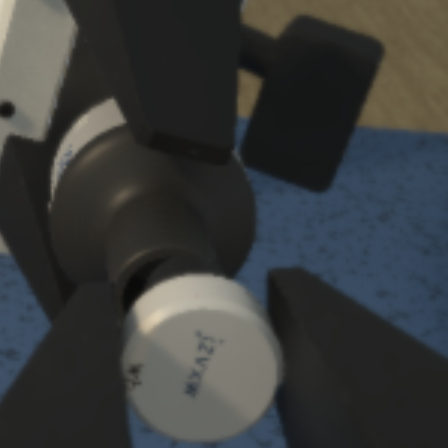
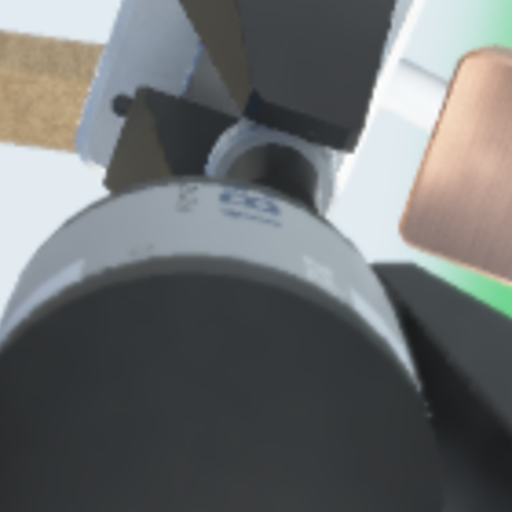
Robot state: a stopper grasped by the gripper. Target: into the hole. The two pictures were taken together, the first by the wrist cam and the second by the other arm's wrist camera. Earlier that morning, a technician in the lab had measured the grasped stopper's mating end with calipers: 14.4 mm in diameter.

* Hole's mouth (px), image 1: x=168, y=299
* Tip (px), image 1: x=187, y=295
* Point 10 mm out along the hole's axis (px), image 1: x=173, y=327
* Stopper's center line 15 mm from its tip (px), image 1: x=195, y=340
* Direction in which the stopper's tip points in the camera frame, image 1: [0.01, -0.36, 0.93]
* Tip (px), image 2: x=272, y=219
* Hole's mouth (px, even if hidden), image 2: x=198, y=253
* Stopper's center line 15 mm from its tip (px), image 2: x=271, y=191
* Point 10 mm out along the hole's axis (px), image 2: x=199, y=228
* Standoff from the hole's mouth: 20 mm
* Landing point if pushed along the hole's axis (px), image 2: x=279, y=269
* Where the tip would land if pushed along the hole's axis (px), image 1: x=174, y=242
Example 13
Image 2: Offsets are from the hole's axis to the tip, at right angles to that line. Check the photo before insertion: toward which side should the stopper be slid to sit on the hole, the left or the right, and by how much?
The left, 10 mm
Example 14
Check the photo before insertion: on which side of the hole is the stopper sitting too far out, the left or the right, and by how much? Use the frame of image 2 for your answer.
The right, 10 mm
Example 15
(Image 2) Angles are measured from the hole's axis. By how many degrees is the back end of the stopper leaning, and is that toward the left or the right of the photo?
2°, toward the right.
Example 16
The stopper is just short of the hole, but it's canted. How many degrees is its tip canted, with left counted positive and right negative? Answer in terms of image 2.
+2°
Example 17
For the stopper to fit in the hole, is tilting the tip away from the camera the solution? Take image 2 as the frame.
Yes
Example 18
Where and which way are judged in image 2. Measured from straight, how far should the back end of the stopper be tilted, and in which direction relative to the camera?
2°, toward the camera
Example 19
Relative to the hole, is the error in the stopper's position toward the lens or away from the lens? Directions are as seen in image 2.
Away from the lens
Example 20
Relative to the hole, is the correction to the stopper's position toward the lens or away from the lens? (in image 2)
Toward the lens
